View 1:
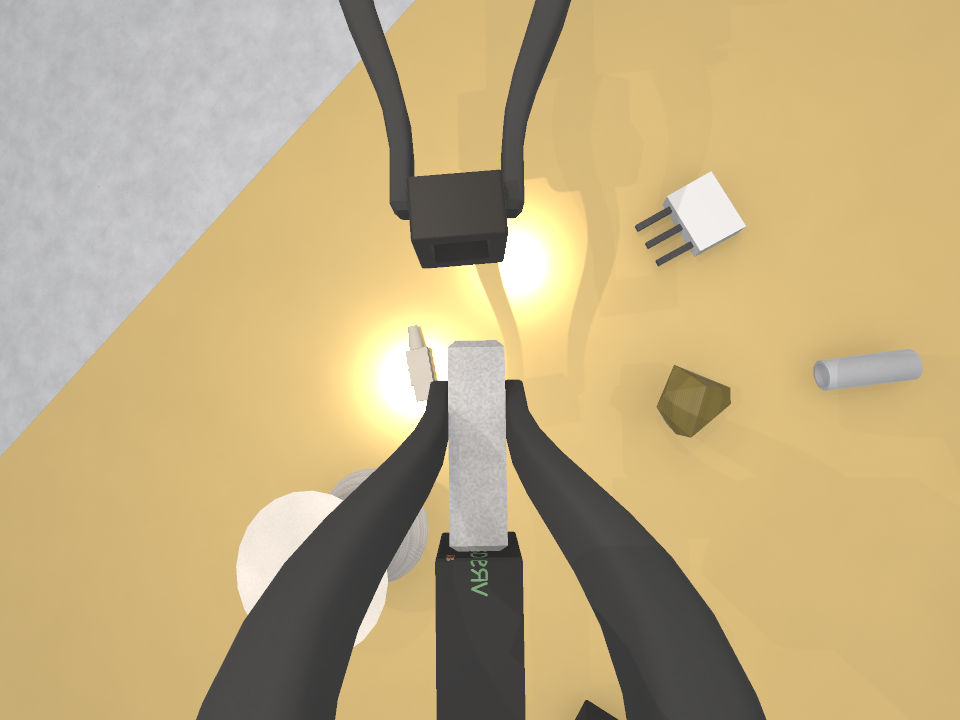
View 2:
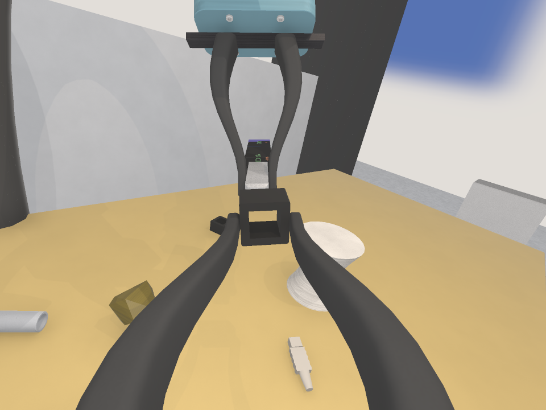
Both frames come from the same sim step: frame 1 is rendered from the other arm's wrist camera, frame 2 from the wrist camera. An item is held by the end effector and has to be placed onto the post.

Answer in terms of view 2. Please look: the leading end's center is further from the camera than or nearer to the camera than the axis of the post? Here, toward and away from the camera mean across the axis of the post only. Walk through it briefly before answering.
View 2: leading end at [262, 208], post at [257, 195]
View 1: leading end at [461, 252], post at [476, 342]
Let g be the gap along the axis, d the offset away from view 2's camera, and s the offset to the right in view 2
s ≈ 3.7 mm
In view 2 it looks 7.3 mm out along the axis: 0.39 g + 0.92 d - 0.02 s = 7.3
In view 1 it looks 25.6 mm out along the axis: 1.0 g - 0.09 d = 25.6
Solving: g = 25.4 mm, d = -2.7 mm
Answer: nearer
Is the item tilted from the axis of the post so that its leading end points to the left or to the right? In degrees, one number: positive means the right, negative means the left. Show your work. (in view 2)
Leading end at [262, 208]
10 mm back along its center line: [264, 217]
If it were straight, that would be at [262, 217]
The difference has a component of 1.4 px to the right
At about 1.87 px/mm, that's 1.4 / 1.87 = 0.7 mm
Its rear end leans asin(0.7 / 10) = 4° that way, so its leading end points to the left
Answer: -4
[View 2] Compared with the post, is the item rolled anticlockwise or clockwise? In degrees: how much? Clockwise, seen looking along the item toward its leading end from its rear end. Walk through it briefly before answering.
Across its leading end, its midline runs from [240, 210] to [284, 207]
Matched to the post, that would run from [240, 210] to [284, 207]
So it's rolled about 0°
Answer: 0°
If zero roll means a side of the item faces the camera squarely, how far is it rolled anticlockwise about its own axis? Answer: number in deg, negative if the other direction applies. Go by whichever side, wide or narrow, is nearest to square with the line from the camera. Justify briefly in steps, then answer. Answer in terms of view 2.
Across its leading end, its midline runs from [240, 210] to [284, 207]
Square to the camera, that would run from [240, 212] to [284, 205]
So it's rolled about 7° clockwise
Answer: -7
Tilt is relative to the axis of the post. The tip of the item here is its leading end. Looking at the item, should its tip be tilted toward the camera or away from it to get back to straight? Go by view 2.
away
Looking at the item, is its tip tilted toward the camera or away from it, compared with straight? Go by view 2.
toward
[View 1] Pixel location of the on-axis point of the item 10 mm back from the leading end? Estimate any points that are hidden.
[458, 218]
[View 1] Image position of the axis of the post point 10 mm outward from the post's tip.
[475, 307]
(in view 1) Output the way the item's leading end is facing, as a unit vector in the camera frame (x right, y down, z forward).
[0.09, 0.99, -0.10]
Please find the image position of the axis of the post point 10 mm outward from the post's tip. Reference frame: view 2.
[256, 201]
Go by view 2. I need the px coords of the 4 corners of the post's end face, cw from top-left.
[248, 187], [265, 187], [265, 203], [248, 203]
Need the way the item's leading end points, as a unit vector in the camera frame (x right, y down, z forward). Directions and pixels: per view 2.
[-0.11, -0.46, 0.88]
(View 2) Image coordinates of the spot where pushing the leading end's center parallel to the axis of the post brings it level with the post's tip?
[262, 192]
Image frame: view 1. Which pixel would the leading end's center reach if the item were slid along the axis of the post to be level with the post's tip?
[462, 341]
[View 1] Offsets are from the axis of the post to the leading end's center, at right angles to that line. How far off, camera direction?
2.5 mm too close to the camera.
